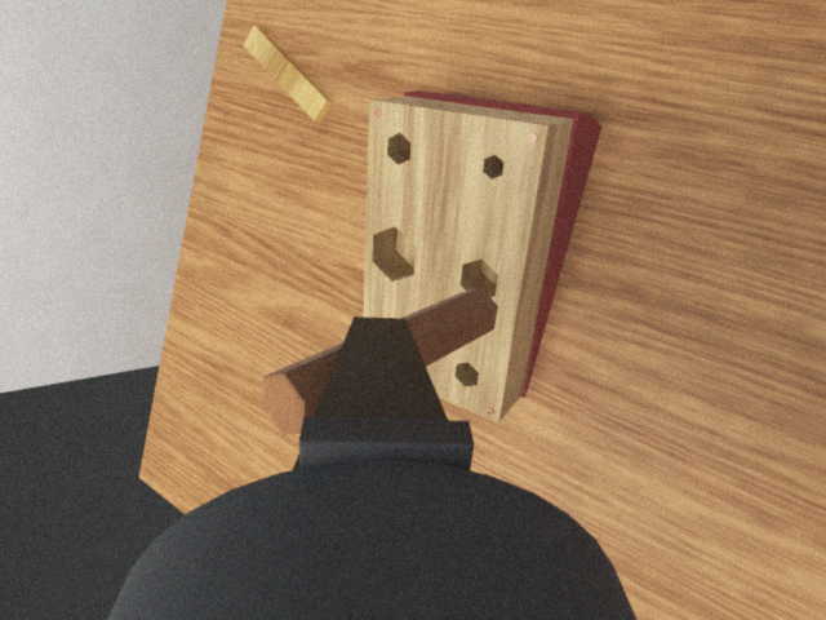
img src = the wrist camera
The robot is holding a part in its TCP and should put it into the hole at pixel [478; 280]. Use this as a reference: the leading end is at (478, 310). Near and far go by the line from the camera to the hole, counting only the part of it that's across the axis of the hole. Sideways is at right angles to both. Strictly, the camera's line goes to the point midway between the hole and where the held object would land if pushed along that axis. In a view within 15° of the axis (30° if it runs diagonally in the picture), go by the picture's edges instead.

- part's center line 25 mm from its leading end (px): (440, 328)
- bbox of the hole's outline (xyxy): [460, 259, 497, 300]
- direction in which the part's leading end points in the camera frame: [0.63, -0.26, 0.73]
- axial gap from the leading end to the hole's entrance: 53.7 mm
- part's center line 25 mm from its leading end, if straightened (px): (447, 334)
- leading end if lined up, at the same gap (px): (421, 318)
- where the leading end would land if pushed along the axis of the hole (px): (530, 270)
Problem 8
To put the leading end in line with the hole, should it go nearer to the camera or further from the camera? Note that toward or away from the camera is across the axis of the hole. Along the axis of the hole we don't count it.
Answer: further
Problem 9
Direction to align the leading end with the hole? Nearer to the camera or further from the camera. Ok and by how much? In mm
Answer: 26.1 mm further
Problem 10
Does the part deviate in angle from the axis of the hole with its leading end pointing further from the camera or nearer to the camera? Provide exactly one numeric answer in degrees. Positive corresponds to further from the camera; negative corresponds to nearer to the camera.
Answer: -3
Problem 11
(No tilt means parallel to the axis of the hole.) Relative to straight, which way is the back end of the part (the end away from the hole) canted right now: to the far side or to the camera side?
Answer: Far side
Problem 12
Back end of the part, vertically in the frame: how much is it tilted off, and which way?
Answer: 7°, up
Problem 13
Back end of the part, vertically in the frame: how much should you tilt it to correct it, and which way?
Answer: 7°, down
